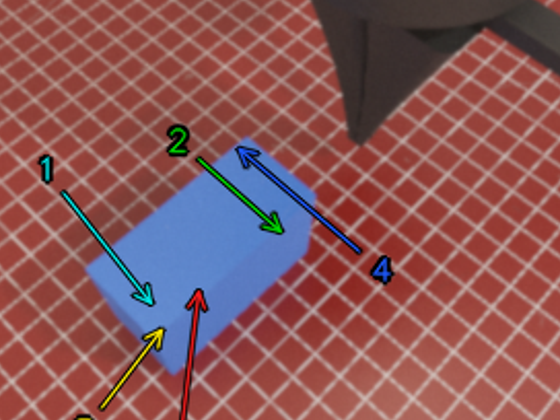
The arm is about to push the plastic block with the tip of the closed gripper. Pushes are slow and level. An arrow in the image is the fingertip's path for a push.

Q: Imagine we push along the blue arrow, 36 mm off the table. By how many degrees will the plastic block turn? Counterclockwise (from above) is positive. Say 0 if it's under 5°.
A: 42
